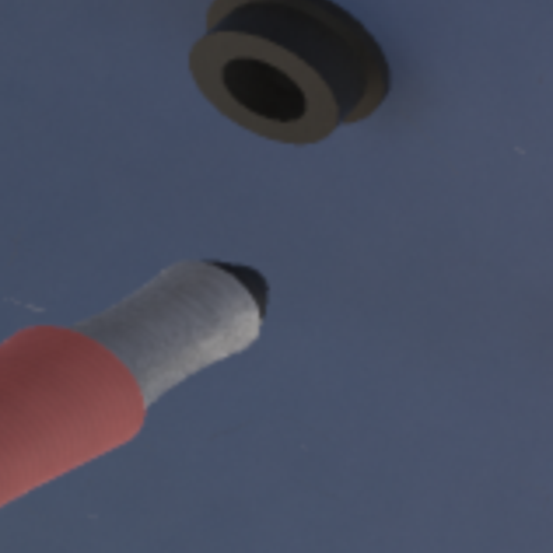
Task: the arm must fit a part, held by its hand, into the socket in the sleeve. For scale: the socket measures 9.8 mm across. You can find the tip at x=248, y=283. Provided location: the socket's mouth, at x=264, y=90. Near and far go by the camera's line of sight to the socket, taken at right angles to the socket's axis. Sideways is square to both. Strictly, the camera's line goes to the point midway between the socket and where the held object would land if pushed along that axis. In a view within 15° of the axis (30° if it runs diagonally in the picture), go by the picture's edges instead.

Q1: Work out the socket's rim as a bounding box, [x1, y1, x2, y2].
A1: [221, 57, 306, 121]
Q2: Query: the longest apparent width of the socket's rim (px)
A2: 94
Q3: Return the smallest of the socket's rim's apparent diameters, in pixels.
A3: 51
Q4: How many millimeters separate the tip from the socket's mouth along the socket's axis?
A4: 26 mm
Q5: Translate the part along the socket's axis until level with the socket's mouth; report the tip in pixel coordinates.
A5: x=368, y=142
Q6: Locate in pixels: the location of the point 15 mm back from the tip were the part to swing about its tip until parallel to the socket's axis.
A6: x=161, y=386
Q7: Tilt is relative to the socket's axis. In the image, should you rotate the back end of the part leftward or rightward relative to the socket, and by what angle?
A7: Rightward, 15°
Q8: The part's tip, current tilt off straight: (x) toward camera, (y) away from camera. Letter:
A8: y
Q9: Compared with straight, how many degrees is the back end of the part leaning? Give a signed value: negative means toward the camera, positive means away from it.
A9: -12°
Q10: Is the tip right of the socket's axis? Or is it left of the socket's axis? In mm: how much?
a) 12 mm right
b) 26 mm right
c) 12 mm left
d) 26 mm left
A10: a
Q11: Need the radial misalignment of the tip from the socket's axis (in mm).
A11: 12
